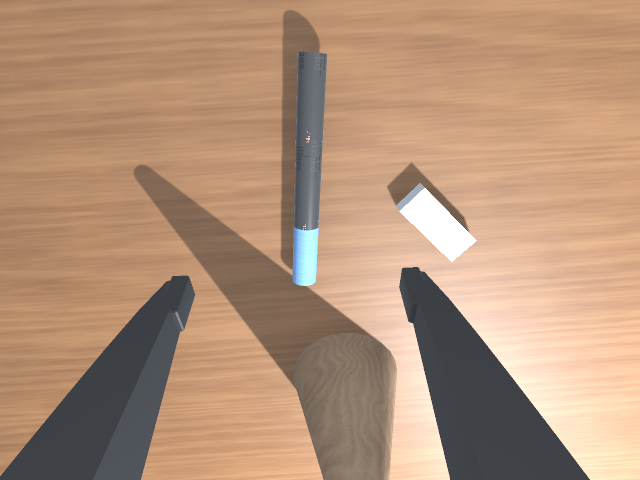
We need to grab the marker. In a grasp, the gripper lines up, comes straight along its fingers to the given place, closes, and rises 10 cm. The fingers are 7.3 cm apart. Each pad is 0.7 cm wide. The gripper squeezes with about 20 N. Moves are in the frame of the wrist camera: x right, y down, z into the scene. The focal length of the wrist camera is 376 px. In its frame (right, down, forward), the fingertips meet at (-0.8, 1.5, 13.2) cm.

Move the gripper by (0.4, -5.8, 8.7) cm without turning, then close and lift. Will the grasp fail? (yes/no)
yes

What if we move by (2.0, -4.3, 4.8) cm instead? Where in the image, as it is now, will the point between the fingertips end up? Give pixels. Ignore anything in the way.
(345, 179)

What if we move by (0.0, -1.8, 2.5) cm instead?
(300, 232)

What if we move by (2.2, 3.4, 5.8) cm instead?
(346, 336)

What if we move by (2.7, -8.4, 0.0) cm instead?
(372, 43)

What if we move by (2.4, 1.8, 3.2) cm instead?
(355, 313)

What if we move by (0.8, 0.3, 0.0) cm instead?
(318, 289)

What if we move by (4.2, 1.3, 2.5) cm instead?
(400, 306)

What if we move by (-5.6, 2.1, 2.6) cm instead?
(166, 323)
